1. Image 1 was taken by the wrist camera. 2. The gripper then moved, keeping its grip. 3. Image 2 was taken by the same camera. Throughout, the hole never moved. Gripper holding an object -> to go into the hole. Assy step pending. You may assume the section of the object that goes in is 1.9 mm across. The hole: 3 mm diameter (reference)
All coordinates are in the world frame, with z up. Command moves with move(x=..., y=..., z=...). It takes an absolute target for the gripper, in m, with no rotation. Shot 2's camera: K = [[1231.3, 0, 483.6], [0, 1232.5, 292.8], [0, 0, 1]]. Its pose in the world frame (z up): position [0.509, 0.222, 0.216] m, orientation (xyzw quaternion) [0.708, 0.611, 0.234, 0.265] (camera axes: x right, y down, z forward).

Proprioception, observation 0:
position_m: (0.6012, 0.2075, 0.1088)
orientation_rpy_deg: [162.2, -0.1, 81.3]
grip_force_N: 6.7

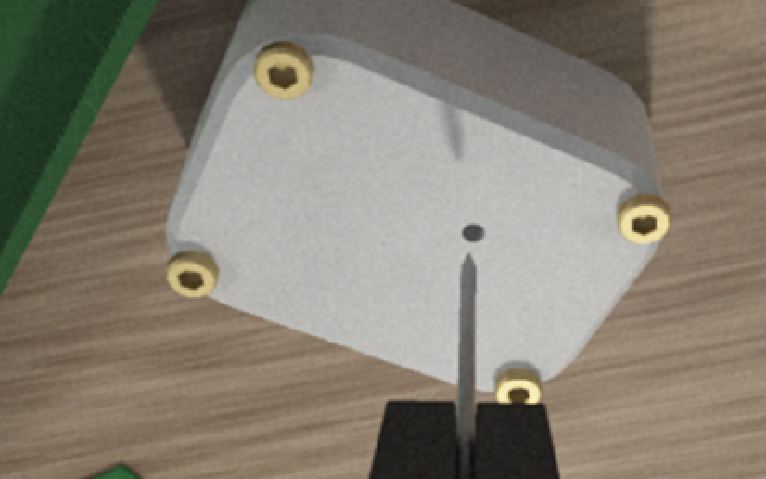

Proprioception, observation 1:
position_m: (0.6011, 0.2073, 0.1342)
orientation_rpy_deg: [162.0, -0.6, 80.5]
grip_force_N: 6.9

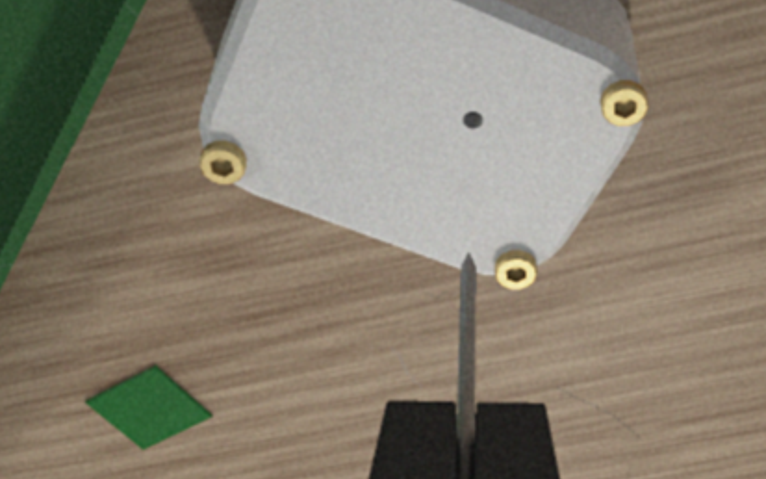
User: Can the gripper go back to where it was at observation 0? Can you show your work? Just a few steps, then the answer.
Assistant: Now at (0.6011, 0.2073, 0.1342)
Move by (0.0001, 0.0002, -0.0254)
x: 0.6011 + 0.0001 = 0.6012
y: 0.2073 + 0.0002 = 0.2075
z: 0.1342 - 0.0254 = 0.1088
Answer: move(x=0.6012, y=0.2075, z=0.1088)

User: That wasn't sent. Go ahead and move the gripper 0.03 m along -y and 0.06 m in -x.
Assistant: move(x=0.5411, y=0.1773, z=0.1342)
